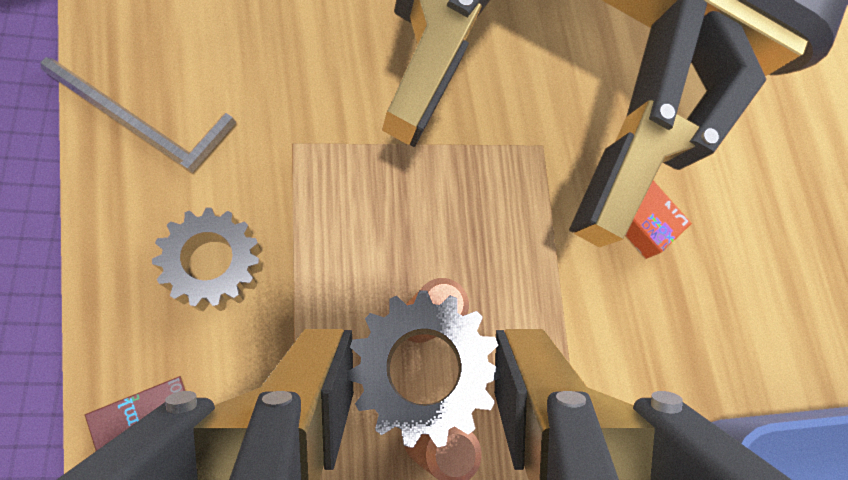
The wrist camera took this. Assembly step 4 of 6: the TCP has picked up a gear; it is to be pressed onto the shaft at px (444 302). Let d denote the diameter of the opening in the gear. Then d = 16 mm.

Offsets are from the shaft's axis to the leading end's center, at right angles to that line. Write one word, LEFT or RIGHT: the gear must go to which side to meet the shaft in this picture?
RIGHT
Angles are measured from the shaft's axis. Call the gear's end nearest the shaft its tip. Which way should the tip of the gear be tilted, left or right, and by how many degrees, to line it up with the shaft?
Left, 10 degrees
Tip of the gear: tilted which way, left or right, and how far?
10° to the right
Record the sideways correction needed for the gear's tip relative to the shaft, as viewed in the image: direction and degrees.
Left, 10°
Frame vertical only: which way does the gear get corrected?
Toward the top
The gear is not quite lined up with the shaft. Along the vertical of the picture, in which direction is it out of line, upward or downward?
Downward
